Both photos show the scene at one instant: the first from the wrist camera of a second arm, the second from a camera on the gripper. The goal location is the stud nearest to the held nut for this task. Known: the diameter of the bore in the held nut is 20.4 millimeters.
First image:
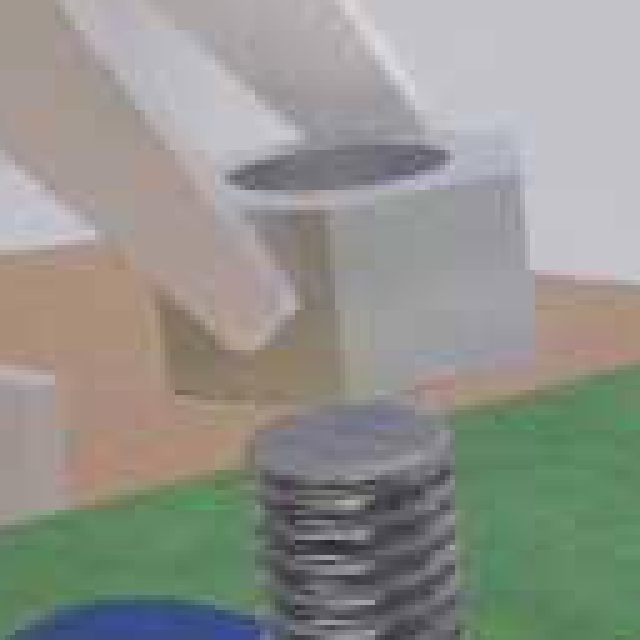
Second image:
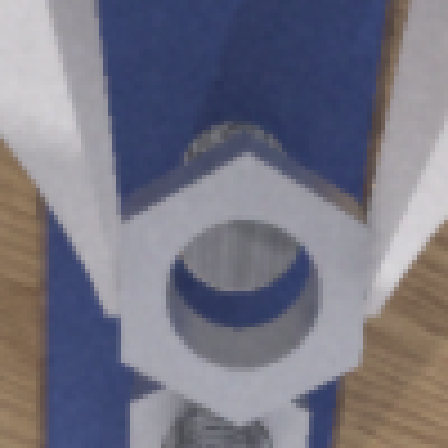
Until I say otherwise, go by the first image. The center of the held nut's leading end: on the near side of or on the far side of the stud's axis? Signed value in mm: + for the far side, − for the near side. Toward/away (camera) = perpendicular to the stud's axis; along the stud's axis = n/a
-1.0

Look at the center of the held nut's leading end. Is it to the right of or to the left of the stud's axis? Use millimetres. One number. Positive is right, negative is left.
+1.6

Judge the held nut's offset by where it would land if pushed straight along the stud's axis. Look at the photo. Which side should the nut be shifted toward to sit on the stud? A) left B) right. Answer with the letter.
A

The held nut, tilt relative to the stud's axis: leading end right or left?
right
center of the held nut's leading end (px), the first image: (357, 349)
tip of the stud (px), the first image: (346, 434)
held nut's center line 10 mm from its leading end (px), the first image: (346, 243)
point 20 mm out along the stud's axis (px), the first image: (330, 224)
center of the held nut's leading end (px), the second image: (240, 261)
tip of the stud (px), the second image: (238, 232)
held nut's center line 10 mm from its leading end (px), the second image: (241, 281)
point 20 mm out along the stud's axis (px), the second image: (242, 274)
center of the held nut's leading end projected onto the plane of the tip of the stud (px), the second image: (238, 244)
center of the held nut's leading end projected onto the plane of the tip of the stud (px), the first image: (363, 436)

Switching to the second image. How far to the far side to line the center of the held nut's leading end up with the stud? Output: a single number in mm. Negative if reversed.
-1.9
